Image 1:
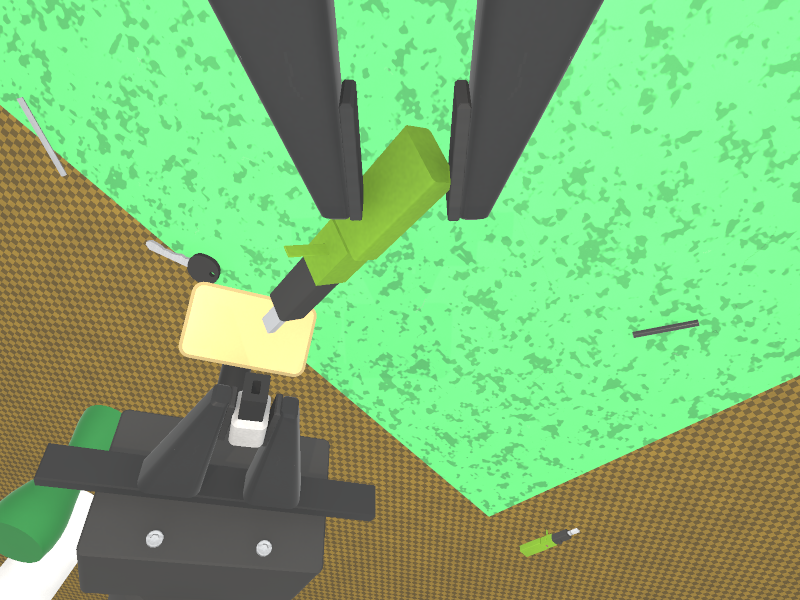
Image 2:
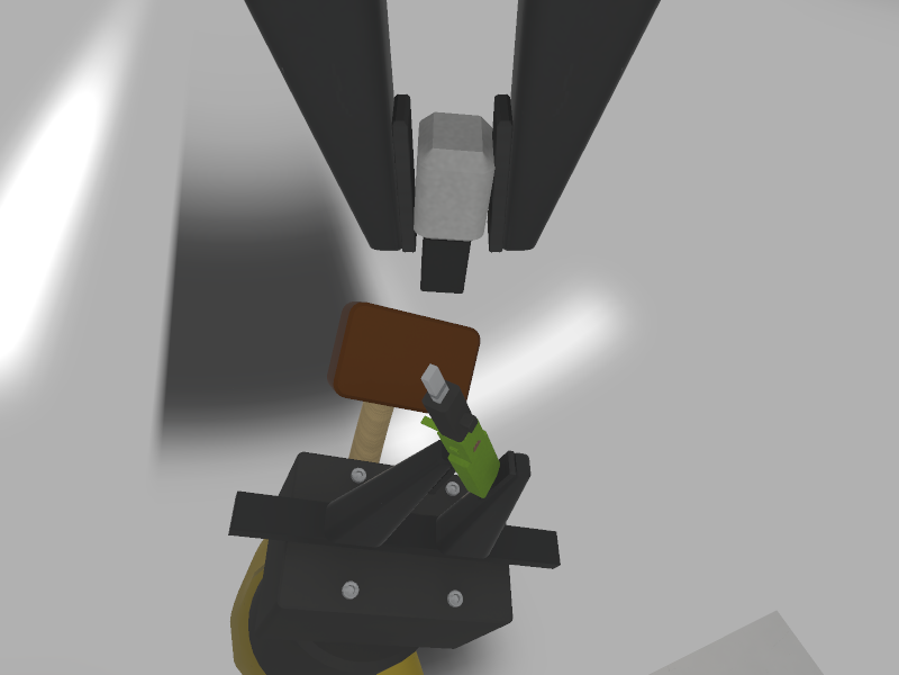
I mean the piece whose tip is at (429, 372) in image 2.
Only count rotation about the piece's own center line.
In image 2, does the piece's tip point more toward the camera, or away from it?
Toward
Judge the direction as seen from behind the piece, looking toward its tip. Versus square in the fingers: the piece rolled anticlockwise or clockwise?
Anticlockwise
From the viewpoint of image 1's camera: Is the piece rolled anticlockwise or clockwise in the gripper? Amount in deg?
Anticlockwise, 31°
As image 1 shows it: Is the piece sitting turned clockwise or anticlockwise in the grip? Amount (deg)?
Anticlockwise, 31°
